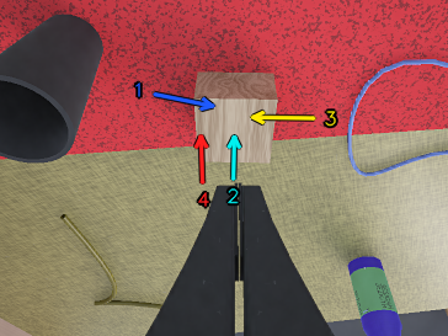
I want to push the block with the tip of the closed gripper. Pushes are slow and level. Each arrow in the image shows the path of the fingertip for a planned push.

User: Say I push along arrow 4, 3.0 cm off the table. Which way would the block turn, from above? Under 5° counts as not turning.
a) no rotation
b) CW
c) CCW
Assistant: b

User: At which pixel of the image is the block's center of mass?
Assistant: (234, 118)

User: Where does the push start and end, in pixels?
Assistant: From (202, 182) to (201, 136)
